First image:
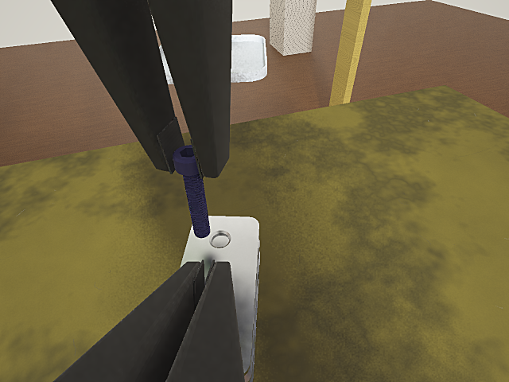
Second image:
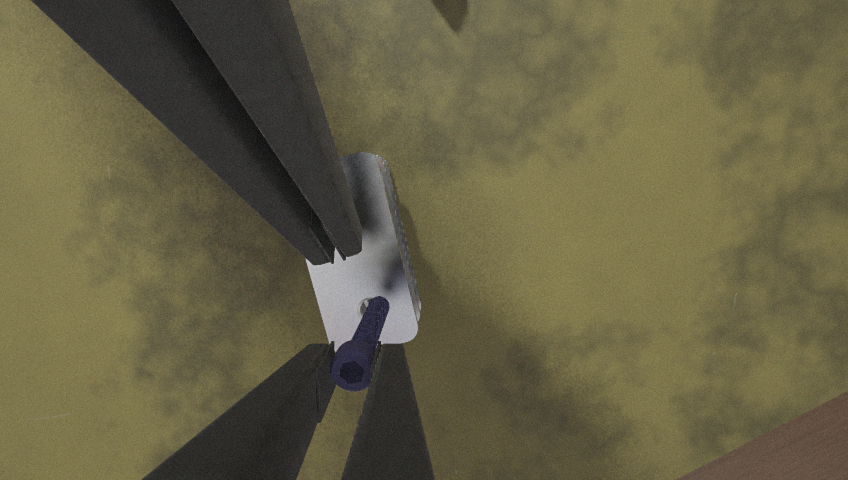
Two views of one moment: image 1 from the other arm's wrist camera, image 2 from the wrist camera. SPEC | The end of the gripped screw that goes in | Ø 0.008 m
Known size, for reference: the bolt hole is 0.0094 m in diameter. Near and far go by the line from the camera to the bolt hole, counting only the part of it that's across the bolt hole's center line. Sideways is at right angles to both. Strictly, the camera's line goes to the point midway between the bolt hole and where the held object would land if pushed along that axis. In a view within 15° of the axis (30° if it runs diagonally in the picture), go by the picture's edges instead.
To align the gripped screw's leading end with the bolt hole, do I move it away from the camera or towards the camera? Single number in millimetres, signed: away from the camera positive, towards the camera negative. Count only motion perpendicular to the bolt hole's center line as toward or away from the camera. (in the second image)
8.0

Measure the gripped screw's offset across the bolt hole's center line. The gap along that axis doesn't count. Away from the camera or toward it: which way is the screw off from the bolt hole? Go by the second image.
toward

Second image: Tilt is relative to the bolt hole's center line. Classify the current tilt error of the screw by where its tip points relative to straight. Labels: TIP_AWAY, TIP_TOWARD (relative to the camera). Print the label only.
TIP_TOWARD

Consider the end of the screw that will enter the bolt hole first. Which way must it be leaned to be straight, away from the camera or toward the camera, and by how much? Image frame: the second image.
Away from the camera, 4°

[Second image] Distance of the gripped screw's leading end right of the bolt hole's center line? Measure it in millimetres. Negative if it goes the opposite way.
2.1

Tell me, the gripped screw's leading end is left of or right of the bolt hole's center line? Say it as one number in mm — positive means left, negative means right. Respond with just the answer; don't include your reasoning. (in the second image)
-2.1
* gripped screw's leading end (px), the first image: (202, 232)
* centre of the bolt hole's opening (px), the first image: (220, 238)
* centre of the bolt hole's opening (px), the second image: (371, 311)
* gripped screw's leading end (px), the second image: (379, 305)
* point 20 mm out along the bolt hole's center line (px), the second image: (361, 329)
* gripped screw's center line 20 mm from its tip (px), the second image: (369, 329)
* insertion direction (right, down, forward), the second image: [0.04, -0.17, 0.99]
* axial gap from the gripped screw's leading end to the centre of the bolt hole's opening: 11.8 mm
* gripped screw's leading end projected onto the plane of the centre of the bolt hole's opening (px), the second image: (383, 296)
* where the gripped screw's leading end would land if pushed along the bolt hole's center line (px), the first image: (206, 246)

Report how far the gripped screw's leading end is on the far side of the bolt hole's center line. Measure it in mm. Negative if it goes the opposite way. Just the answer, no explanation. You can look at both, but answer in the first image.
-2.5
